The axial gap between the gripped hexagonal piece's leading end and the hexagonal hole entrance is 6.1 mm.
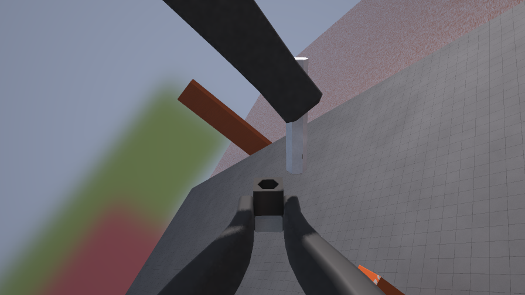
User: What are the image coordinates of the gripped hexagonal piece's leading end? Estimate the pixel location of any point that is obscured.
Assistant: (296, 170)

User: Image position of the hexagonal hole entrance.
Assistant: (268, 184)

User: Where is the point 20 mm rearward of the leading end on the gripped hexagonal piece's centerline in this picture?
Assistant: (296, 128)

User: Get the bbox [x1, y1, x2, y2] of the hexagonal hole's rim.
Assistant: [258, 179, 278, 188]

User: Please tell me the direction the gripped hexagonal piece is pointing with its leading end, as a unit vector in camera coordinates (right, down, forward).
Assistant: [0.04, 0.93, 0.36]

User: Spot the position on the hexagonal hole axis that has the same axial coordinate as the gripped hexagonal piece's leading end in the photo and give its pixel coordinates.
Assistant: (268, 172)

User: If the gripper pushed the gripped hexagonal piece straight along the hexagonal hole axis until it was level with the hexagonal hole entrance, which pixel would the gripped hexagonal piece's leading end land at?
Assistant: (296, 182)

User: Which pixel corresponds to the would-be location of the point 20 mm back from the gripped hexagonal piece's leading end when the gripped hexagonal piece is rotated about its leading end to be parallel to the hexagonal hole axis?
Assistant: (297, 129)

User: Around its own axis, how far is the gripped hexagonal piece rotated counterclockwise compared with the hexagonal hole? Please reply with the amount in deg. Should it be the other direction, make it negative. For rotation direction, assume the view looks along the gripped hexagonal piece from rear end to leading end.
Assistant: 0

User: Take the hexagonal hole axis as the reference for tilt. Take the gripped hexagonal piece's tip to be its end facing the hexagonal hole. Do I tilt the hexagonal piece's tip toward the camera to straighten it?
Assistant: No.

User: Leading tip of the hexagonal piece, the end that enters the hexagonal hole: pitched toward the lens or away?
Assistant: Toward the lens

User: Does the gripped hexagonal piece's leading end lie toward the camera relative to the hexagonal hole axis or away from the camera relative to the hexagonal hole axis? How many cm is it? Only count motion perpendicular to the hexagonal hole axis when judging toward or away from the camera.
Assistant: 0.19 cm away
